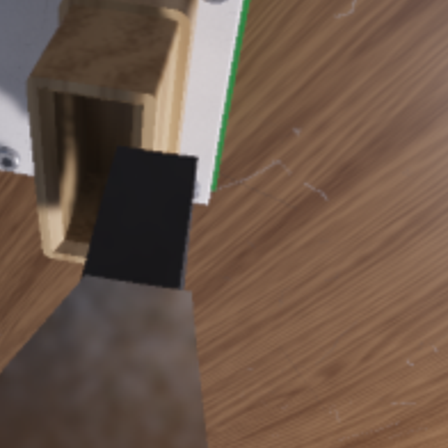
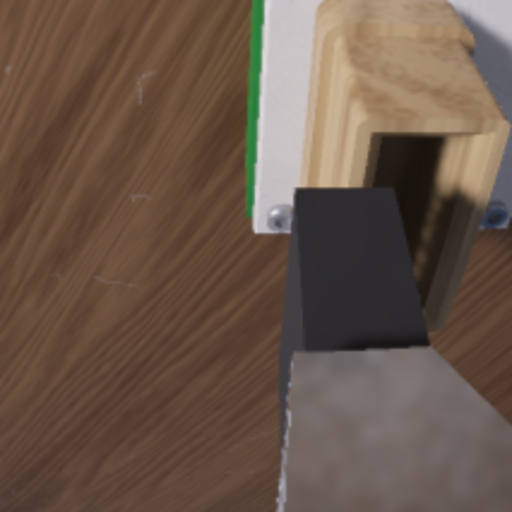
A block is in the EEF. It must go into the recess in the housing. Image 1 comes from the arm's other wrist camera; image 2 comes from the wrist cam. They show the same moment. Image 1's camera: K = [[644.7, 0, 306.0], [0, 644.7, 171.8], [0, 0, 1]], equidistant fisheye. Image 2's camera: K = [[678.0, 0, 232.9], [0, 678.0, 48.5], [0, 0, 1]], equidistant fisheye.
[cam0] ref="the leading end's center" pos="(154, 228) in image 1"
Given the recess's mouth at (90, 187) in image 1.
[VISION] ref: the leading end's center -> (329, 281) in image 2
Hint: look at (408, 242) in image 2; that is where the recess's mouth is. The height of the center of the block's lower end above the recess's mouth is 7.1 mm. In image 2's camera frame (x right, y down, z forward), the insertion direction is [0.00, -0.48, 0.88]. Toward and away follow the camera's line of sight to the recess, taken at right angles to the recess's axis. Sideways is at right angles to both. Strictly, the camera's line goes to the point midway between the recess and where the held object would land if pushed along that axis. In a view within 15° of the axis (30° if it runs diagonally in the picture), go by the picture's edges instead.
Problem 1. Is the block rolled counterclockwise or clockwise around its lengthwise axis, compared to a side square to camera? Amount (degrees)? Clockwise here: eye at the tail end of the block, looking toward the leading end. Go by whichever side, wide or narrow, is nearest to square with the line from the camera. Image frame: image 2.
Clockwise, 10°

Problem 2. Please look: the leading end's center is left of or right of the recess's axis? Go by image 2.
Left

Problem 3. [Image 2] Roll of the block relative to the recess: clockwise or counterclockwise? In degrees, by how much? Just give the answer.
Counterclockwise, 1°

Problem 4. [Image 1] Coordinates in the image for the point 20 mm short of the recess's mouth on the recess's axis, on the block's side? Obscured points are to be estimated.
(61, 277)

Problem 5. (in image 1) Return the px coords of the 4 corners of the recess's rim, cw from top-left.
(50, 99), (130, 111), (126, 258), (61, 247)

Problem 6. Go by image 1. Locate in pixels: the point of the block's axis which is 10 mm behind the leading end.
(145, 275)

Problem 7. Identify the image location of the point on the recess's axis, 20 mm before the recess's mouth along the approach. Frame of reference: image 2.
(437, 350)

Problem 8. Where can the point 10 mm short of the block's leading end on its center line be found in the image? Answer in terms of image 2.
(335, 339)

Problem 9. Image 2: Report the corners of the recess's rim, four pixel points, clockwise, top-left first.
(384, 144), (479, 143), (425, 317), (348, 321)

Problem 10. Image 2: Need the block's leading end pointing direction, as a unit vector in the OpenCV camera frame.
[0.03, -0.48, 0.88]

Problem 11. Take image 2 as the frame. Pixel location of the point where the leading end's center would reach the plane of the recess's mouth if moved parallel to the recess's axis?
(324, 245)

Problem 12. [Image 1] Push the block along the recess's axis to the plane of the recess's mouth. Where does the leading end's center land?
(160, 197)
